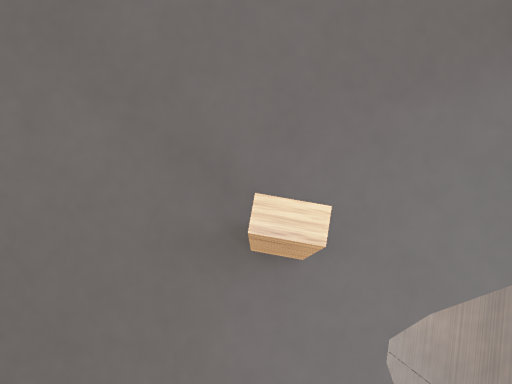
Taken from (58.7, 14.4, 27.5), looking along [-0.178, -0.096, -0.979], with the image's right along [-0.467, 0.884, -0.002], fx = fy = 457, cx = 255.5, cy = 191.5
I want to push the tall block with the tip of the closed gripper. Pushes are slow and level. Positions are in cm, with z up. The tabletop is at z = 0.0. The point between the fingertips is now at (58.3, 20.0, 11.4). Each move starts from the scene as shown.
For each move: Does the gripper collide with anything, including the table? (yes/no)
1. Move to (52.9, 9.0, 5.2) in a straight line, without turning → yes
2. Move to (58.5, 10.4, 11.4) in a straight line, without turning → no
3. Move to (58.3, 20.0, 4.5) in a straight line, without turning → no
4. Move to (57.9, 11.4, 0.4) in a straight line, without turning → yes
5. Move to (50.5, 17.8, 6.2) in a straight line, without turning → no
